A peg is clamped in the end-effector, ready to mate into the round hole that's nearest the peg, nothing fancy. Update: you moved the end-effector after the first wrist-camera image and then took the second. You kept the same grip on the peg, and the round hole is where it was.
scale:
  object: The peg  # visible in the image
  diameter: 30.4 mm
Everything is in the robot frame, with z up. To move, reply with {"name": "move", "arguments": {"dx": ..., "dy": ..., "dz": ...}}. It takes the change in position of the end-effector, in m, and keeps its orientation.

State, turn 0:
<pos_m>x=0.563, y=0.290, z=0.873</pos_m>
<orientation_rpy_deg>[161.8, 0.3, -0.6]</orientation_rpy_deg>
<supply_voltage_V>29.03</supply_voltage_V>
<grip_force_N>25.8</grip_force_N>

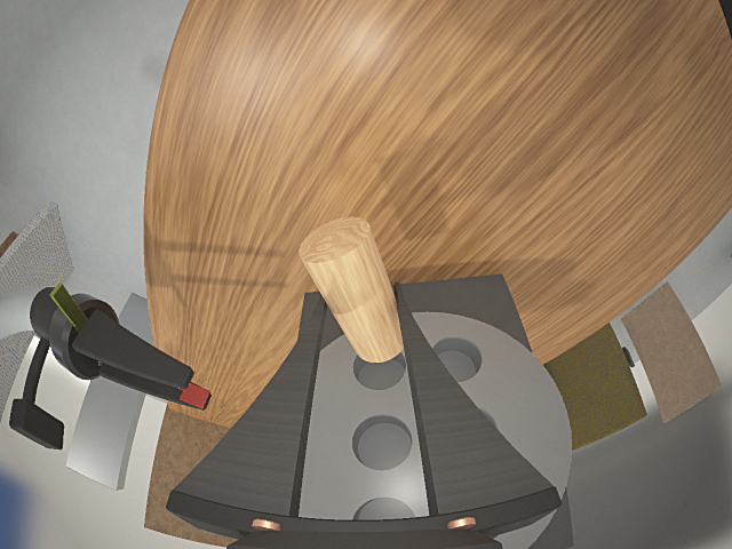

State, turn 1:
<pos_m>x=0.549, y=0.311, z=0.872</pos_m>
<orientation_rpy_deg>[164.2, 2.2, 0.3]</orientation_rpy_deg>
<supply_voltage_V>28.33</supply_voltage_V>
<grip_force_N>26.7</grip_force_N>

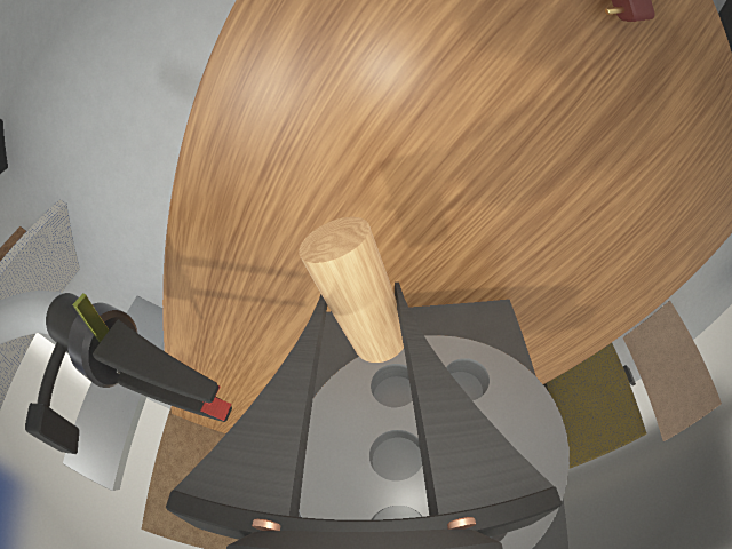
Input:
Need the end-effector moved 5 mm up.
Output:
{"name": "move", "arguments": {"dx": 0.000, "dy": 0.000, "dz": 0.005}}
